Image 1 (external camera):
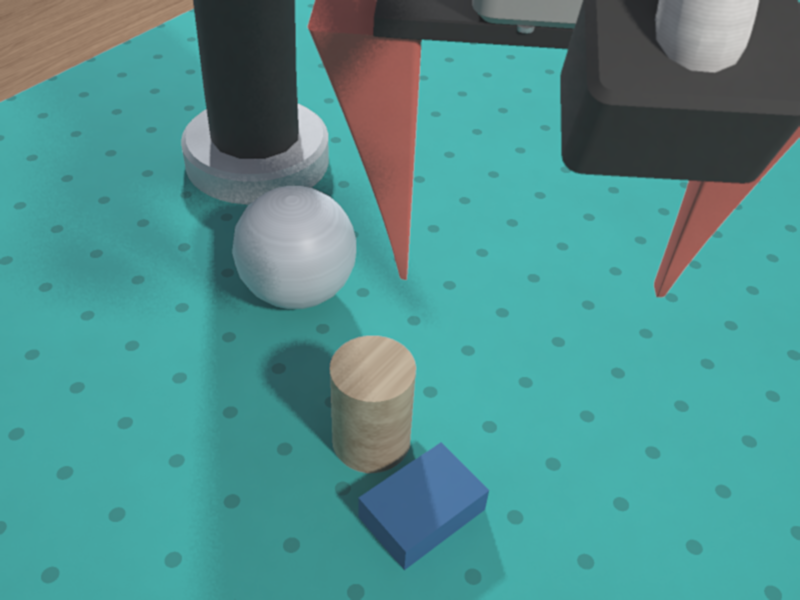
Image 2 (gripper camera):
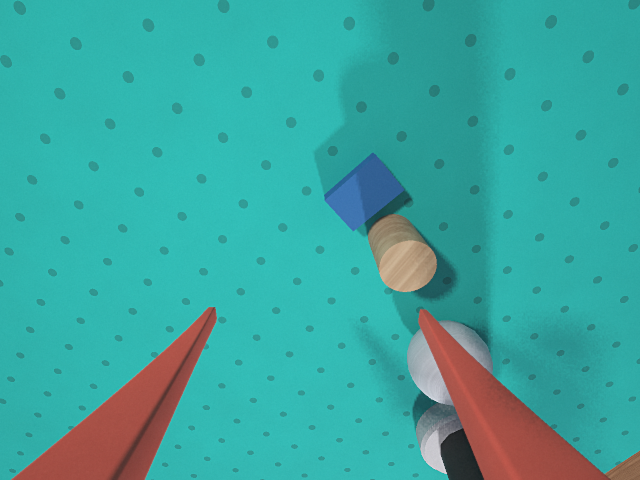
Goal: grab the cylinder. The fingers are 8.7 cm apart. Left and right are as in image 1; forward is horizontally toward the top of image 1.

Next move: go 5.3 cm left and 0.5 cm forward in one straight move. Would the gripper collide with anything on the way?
No
